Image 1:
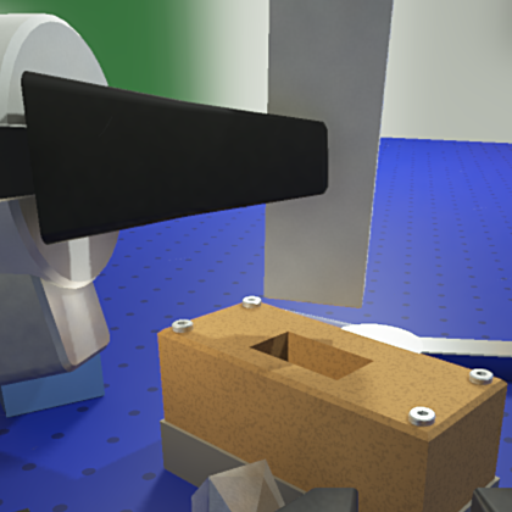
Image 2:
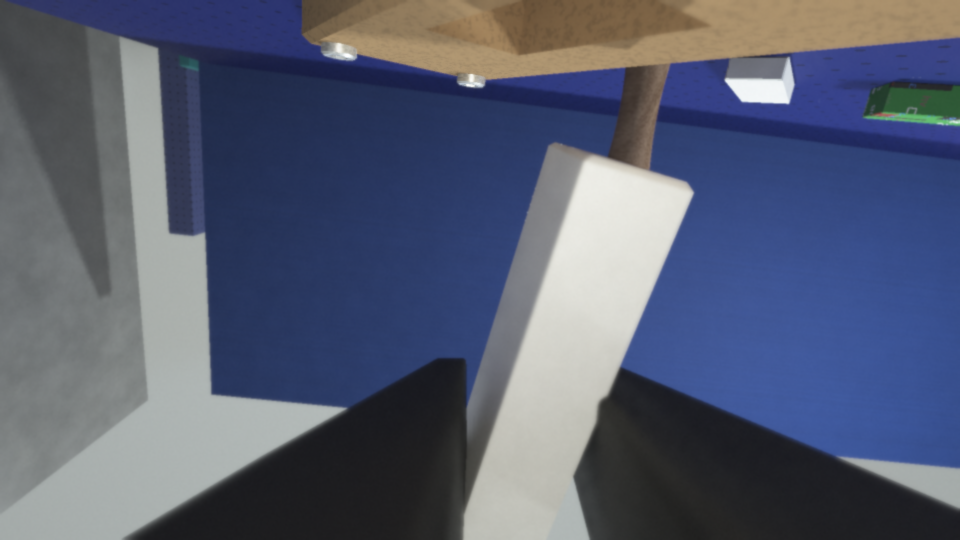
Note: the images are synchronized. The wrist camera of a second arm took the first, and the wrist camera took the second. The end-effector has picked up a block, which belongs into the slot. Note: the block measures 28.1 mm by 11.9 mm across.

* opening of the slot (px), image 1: (310, 353)
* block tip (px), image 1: (315, 294)
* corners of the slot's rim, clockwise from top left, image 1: (248, 347), (288, 331), (374, 360), (337, 380)
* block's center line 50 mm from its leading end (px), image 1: (325, 121)
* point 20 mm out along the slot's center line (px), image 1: (311, 287)
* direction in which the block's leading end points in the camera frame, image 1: [-0.09, 0.84, 0.53]
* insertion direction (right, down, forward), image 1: [-0.04, 0.92, 0.40]
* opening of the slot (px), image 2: (547, 28)
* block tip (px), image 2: (607, 158)
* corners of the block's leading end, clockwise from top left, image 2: (555, 142), (617, 160), (686, 182), (592, 155)
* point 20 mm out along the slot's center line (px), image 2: (524, 191)
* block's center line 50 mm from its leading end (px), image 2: (501, 457)
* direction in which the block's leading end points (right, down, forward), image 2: [0.27, -0.91, -0.31]
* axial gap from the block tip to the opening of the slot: 14.4 mm
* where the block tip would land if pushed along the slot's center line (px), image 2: (629, 38)
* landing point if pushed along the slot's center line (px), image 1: (314, 340)

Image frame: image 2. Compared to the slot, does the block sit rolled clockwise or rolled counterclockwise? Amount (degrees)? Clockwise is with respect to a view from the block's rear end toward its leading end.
counterclockwise, 34°

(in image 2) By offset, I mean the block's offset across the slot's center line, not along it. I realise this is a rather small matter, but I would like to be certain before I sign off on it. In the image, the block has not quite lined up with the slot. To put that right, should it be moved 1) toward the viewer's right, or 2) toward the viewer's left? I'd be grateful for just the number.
2

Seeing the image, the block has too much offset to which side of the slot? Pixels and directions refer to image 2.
The right

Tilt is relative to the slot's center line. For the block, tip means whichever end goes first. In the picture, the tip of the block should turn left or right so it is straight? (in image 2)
left

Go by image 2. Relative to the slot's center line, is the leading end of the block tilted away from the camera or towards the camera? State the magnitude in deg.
towards, 2°

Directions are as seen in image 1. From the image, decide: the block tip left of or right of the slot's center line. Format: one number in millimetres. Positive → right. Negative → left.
1.1

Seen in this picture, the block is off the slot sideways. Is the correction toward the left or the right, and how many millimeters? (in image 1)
Toward the left, 1.1 mm
